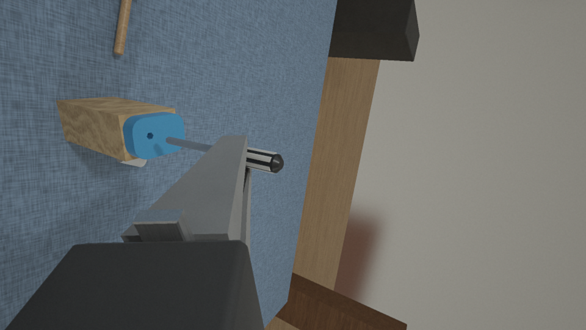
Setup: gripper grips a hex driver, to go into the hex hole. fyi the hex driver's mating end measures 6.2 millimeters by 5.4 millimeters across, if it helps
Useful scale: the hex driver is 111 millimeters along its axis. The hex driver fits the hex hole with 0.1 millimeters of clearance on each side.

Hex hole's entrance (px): (150, 135)
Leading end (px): (168, 140)
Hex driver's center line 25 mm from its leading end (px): (189, 144)
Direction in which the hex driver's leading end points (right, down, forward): [-0.87, -0.19, 0.45]
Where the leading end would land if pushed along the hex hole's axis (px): (149, 135)

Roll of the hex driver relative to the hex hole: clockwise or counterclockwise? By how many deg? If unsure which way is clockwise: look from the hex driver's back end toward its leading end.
Hard to tell from this view: somewhere between 4° clockwise and 33° counterclockwise. A closer look or another angle would help.

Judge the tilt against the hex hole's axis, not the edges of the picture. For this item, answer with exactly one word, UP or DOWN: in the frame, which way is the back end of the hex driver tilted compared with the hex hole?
UP

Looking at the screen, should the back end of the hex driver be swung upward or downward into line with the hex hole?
downward

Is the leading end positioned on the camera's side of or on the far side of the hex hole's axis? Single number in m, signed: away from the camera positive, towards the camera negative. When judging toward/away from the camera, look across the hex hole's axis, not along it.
-0.0008

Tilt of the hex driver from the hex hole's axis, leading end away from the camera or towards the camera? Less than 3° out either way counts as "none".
none

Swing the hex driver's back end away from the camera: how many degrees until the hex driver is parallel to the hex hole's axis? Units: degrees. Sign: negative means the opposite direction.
1
